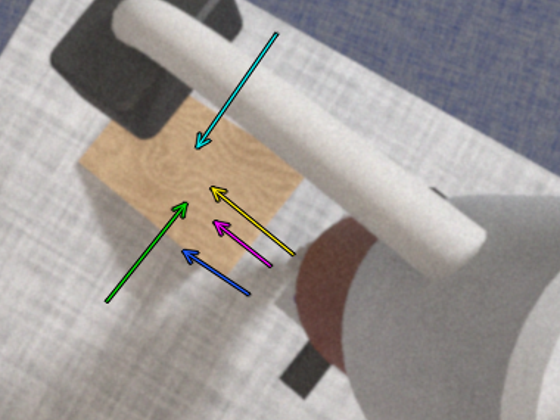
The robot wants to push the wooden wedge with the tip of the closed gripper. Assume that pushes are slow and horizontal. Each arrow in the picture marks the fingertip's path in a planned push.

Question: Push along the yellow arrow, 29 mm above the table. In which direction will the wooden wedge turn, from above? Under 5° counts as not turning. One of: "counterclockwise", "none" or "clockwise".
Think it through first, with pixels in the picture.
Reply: The push goes from [293, 254] to [212, 188].
In the picture, it goes mostly left.
The center of mass is at [201, 182]. Projected to the push's height, it's at [206, 182].
The push's line passes through the center of mass.
Pushing left, through the center of mass, slides it with almost no turn.
Answer: none
